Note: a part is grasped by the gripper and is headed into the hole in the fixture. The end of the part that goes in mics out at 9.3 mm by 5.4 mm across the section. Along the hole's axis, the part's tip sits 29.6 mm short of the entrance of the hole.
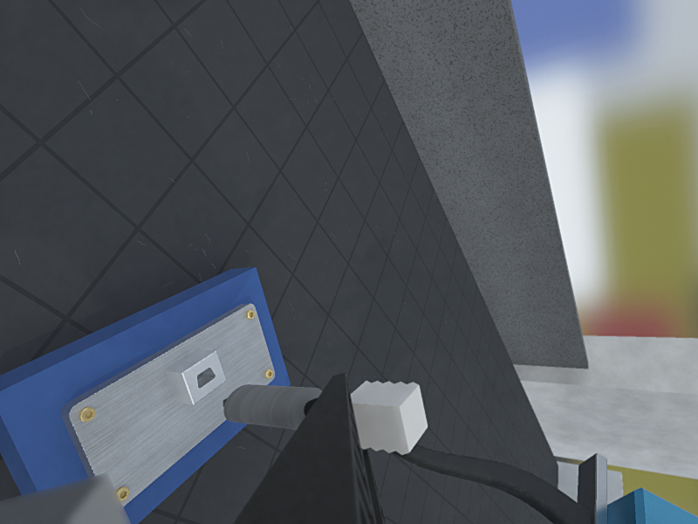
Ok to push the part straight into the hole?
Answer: Not yet. Tilt the part's back end 3° down in the image, pivoting on its leading end. Twist it 7° counterclockwise, as seen from its back end. Shift the part 8.5 mm up in the image and 11.4 mm away from the camera. Then slide it straight in.

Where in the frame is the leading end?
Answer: (226, 401)

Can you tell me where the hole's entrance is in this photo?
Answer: (205, 377)

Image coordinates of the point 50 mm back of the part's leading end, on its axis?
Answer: (328, 410)

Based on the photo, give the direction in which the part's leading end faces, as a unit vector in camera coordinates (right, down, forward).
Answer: [-0.82, 0.13, 0.55]

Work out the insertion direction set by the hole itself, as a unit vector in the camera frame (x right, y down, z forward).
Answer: [-0.84, 0.07, 0.54]

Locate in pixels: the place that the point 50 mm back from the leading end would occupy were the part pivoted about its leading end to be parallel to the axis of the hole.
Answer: (330, 418)

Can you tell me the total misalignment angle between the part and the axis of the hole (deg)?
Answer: 3°
